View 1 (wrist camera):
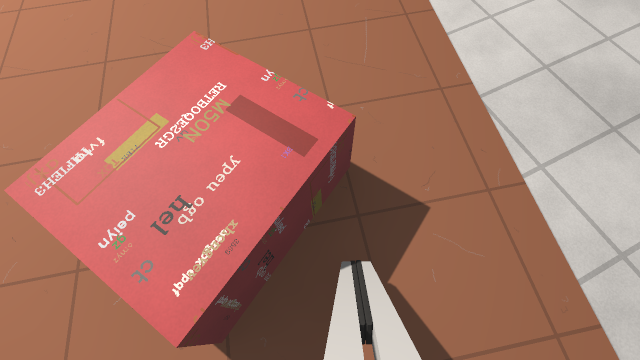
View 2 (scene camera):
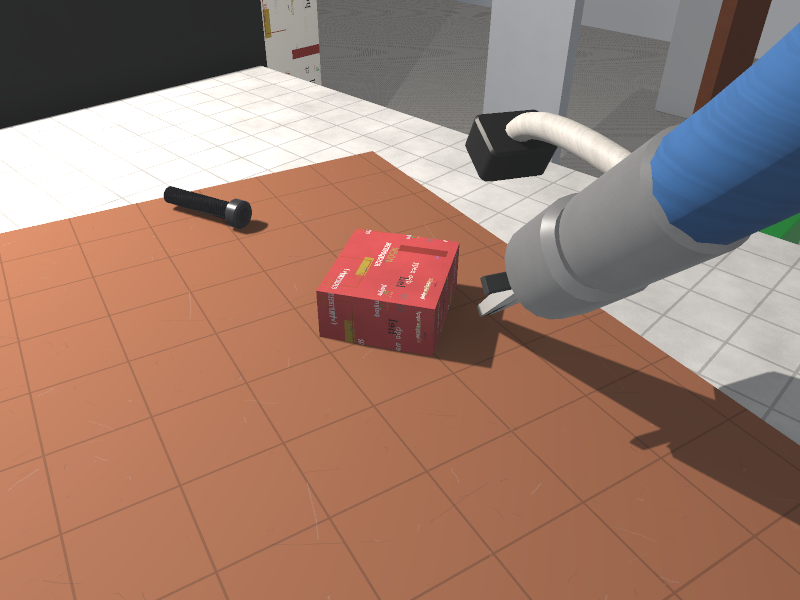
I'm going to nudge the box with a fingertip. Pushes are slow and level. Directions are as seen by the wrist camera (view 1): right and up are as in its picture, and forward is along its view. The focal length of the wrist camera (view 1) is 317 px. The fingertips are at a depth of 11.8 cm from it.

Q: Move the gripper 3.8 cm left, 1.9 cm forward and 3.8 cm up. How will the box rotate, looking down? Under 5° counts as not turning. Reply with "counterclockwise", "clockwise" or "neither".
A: counterclockwise
